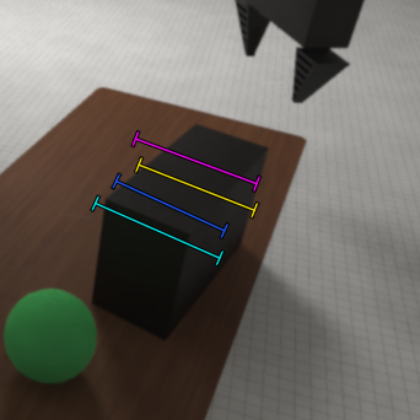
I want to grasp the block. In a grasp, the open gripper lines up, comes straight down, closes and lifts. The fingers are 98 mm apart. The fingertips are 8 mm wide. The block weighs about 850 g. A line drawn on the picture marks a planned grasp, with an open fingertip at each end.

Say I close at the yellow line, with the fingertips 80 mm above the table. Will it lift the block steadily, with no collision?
Yes
